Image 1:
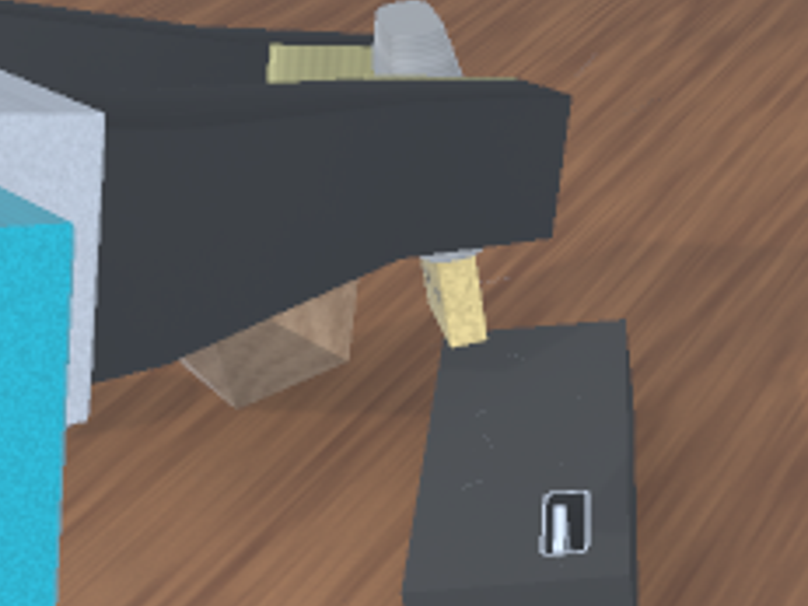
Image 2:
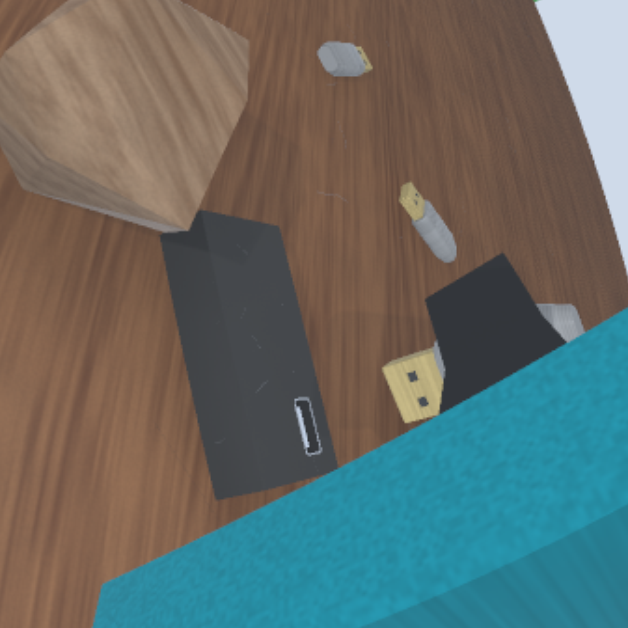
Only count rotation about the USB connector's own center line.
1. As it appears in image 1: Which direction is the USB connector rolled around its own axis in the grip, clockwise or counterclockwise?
clockwise

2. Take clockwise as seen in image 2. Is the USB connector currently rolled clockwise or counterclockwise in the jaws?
clockwise
